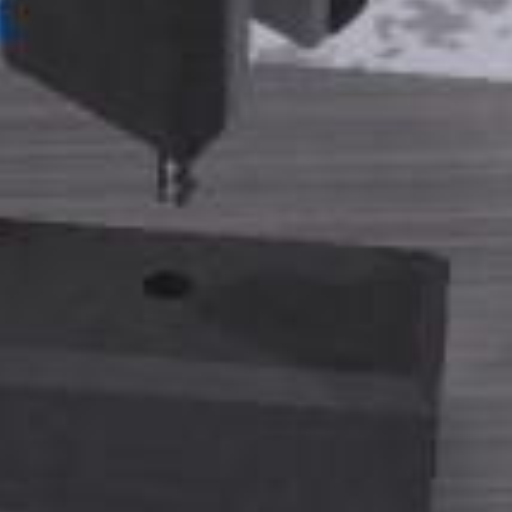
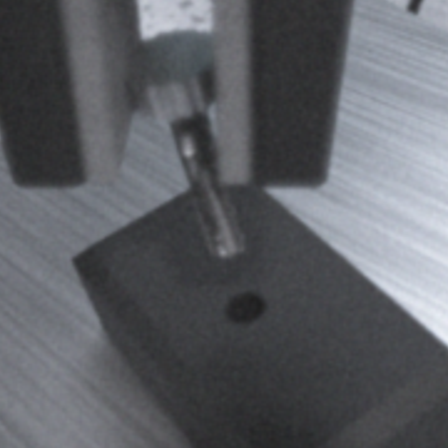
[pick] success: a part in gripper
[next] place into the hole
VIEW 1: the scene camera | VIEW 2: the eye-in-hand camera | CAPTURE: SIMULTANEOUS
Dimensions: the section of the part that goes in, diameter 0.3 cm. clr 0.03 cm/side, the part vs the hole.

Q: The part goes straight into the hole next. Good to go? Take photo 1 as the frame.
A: Yes. It's lined up and straight, so push it straight in.
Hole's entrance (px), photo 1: (169, 285)
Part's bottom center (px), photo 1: (175, 197)
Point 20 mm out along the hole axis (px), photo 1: (179, 41)
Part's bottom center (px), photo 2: (227, 246)
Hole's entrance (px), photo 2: (245, 308)
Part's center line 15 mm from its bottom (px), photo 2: (182, 98)
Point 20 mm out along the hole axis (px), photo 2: (190, 127)
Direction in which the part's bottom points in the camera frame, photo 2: [0.18, 0.72, 0.67]
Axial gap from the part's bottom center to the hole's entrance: 7.4 mm
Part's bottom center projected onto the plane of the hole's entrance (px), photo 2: (245, 305)
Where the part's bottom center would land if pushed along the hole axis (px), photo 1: (171, 287)
